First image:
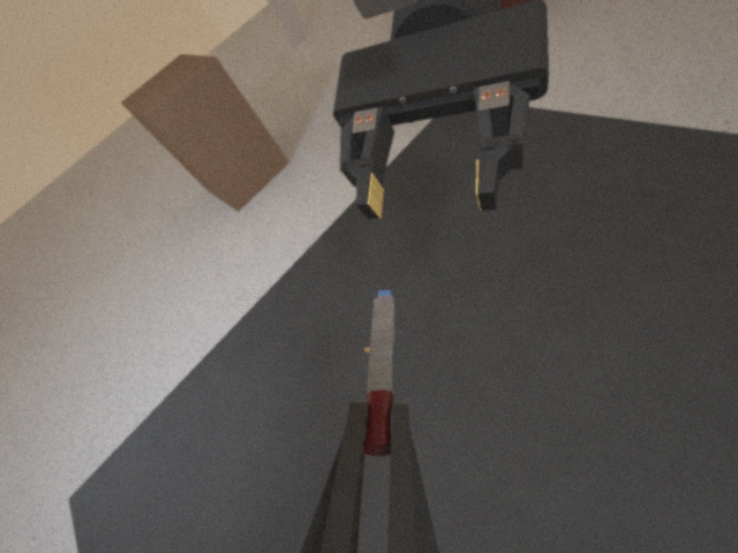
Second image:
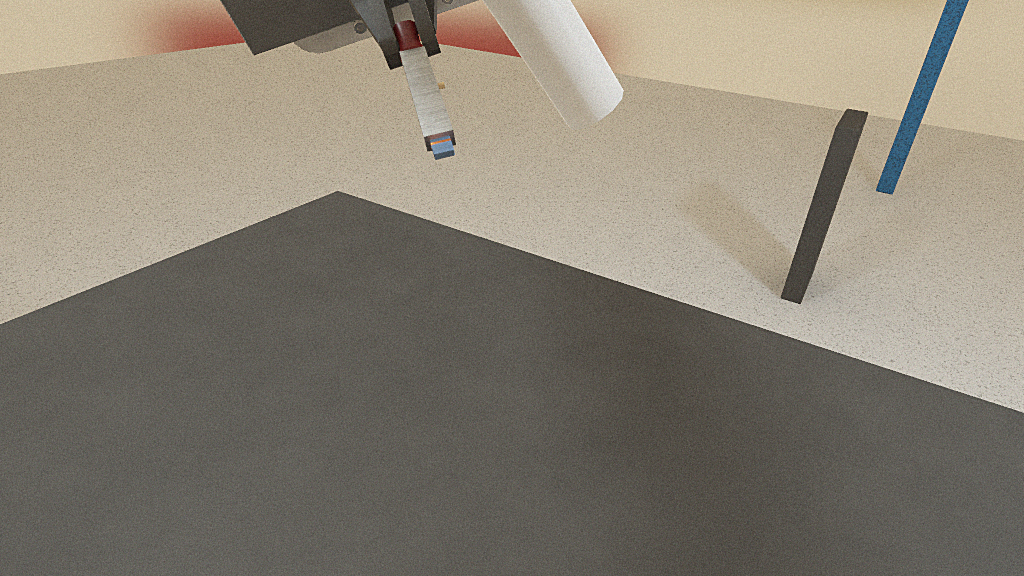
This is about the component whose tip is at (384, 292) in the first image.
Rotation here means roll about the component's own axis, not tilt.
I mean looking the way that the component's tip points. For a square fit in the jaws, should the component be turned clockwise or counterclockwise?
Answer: Clockwise
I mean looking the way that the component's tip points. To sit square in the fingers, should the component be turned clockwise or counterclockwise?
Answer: Clockwise
